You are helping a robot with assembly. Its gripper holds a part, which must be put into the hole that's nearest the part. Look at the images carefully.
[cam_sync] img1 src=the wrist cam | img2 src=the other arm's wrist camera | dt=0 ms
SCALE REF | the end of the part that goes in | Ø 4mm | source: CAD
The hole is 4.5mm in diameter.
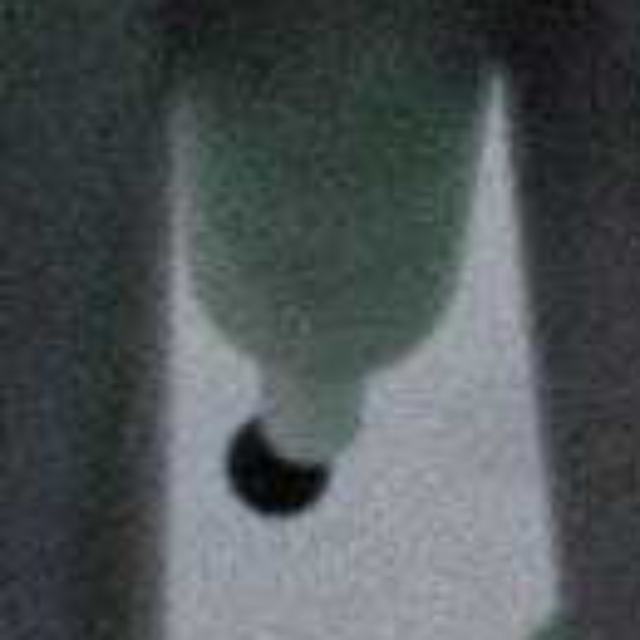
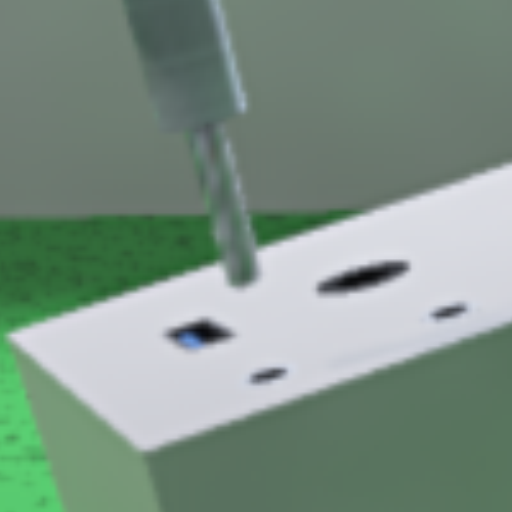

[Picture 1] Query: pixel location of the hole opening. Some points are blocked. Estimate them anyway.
(278, 464)
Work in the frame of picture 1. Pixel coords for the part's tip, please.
(311, 416)
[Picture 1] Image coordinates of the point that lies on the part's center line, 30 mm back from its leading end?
(332, 96)
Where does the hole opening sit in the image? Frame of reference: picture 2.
(268, 375)
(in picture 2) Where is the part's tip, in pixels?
(246, 284)
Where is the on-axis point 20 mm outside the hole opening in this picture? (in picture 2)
(221, 200)
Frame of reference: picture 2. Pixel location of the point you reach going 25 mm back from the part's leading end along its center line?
(184, 53)
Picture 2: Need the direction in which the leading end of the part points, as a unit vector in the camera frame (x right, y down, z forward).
[0.25, 0.88, 0.40]
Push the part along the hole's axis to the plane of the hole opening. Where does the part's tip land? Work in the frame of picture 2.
(271, 379)
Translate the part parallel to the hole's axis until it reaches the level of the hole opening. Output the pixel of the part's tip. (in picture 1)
(306, 502)
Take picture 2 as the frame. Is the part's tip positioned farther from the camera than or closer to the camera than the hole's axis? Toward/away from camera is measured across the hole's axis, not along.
closer
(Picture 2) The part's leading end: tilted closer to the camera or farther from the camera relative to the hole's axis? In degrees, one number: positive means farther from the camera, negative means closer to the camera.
0
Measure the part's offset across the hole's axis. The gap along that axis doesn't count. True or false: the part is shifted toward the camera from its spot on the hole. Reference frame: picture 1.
True
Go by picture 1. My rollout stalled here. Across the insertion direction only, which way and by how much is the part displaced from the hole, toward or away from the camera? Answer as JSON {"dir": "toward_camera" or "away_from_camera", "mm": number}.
{"dir": "toward_camera", "mm": 1.5}
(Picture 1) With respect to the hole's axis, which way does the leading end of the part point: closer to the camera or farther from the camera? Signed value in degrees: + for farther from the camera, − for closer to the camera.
0
